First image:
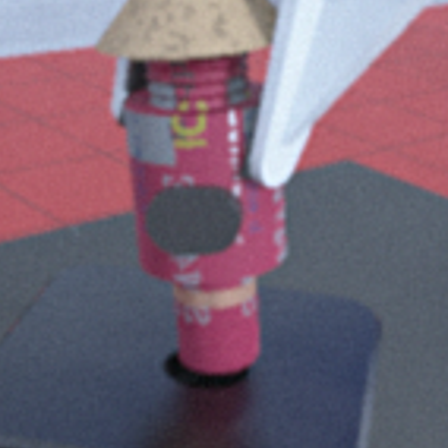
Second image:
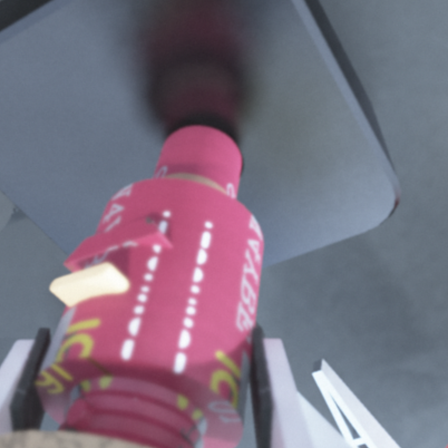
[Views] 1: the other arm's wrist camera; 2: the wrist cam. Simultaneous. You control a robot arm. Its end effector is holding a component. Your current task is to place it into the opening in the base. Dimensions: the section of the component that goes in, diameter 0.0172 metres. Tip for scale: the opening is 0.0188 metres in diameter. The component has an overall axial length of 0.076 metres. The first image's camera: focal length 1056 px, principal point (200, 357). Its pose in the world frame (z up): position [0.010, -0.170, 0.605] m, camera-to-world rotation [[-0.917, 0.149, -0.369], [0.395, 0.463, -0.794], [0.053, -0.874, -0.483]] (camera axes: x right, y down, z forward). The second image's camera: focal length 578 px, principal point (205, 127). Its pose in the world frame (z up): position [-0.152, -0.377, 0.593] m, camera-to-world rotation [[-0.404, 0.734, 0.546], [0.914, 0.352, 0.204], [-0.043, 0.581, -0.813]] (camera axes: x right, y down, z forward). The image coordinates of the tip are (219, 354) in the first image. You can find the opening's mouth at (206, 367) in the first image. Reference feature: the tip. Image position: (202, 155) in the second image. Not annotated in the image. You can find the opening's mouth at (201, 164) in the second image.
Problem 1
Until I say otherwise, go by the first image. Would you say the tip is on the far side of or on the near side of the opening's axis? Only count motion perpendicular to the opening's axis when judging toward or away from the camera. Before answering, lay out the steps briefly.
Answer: The first image: tip at (219, 354), opening at (206, 367)
The second image: tip at (202, 155), opening at (201, 164)
Let g be the gap along the axis, d the offset away from the first image's camera, and s the offset to the right in the first image
s ≈ 2.7 mm
In the first image it looks 2.9 mm out along the axis: 0.87 g + 0.49 d = 2.9
In the second image it looks -1.8 mm out along the axis: 0.63 g - 0.56 d - 0.54 s = -1.8
Solving: g = 1.8 mm, d = 2.7 mm
=> far side
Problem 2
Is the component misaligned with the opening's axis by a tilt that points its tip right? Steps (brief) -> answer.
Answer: Tip at (219, 354)
50 mm back along its center line: (202, 125)
If it were straight, that would be at (235, 127)
The difference has a component of 33.4 px left
At about 5.16 px/mm, that's 33.4 / 5.16 = 6.5 mm
Its rear end leans asin(6.5 / 50) = 7° that way, so its tip points right
=> yes
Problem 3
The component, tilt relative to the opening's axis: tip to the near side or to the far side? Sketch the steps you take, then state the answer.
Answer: If it were straight, the component would be seen about 61° from end-on
It's seen about 63° from end-on
Its rear end leans 63 - 61 = 2° to the far side, so its tip points to the near side
=> near side
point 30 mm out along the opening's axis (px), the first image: (214, 237)
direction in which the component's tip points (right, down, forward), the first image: [0.08, 0.89, 0.45]
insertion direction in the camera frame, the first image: [-0.05, 0.87, 0.48]
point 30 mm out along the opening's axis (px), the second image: (193, 269)
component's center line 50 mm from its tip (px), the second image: (147, 376)
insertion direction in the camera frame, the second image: [0.04, -0.58, 0.81]
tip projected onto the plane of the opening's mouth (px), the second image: (202, 150)
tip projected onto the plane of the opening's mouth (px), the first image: (219, 361)
